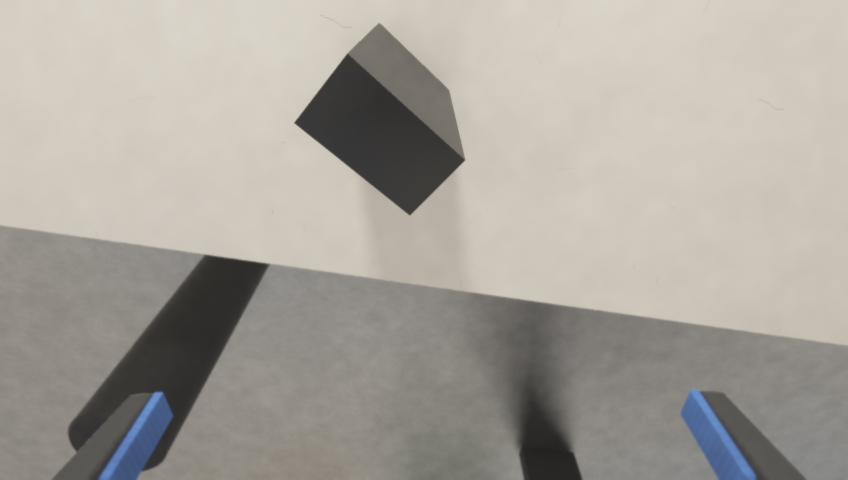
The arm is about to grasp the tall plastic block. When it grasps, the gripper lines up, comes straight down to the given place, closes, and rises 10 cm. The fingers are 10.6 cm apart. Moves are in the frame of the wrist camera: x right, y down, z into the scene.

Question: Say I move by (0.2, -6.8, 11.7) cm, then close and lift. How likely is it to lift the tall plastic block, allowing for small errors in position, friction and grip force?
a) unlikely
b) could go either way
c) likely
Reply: a

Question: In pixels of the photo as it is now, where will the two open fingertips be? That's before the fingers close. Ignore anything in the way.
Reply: (316, 166) and (543, 164)
